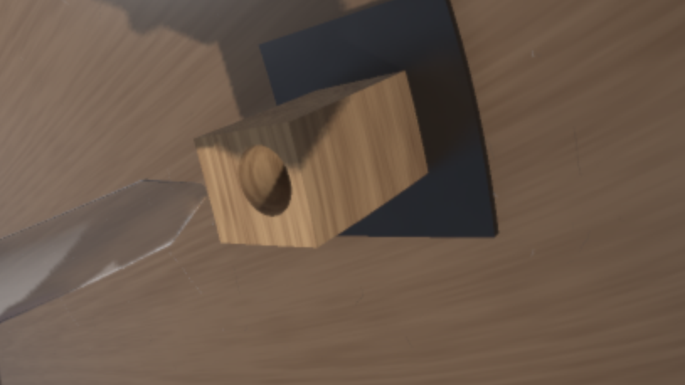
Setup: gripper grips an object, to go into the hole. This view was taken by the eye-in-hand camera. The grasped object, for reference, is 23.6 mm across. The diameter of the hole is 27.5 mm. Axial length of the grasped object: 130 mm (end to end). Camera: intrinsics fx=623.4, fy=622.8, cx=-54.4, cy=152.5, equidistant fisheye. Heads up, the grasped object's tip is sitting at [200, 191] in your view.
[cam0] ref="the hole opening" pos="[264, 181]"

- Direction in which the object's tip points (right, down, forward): [0.91, -0.31, 0.27]
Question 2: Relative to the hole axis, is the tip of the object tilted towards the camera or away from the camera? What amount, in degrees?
1° towards
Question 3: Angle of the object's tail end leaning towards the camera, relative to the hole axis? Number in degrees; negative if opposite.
-1
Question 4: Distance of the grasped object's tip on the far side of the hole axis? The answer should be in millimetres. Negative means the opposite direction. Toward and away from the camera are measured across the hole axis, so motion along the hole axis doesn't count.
3
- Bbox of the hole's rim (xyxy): [238, 145, 291, 216]
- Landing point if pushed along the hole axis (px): [252, 167]
